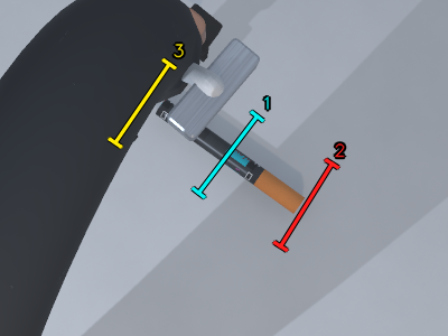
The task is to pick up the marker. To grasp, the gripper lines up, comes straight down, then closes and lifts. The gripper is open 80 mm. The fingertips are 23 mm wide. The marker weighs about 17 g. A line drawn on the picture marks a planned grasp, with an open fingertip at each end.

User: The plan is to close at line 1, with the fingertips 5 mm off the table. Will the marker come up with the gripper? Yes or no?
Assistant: Yes
